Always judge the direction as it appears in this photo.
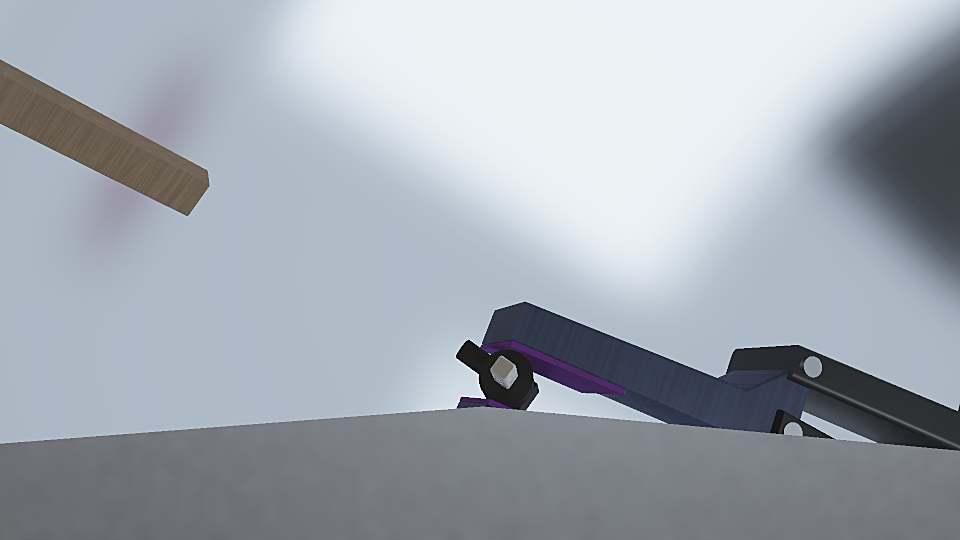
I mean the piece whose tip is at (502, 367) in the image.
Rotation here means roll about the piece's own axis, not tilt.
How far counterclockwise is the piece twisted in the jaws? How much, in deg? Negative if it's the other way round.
-15.1

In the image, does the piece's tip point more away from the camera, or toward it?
toward

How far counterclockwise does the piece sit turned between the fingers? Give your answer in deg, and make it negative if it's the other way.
-15.1
